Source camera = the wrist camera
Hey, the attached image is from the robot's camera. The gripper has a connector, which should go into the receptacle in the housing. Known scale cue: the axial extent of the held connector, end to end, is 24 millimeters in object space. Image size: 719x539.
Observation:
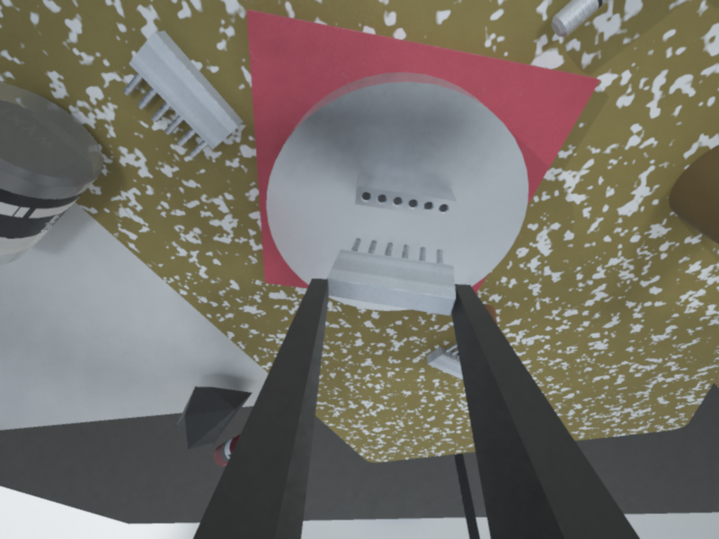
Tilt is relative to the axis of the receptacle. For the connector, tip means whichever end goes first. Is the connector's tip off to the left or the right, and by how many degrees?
The right, 9°

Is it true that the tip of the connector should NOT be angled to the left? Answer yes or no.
no

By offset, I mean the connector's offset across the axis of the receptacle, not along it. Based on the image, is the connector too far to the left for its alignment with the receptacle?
Yes

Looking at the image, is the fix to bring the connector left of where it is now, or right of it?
The fix is to bring it right.

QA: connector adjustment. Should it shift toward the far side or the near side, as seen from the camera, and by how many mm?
Near side, 8.2 mm

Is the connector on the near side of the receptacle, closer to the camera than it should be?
No

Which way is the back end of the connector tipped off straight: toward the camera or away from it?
The back end is tipped toward the camera.

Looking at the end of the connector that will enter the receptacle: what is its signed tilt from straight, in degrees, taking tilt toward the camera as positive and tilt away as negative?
-6°

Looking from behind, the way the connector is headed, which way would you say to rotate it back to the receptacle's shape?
Clockwise.
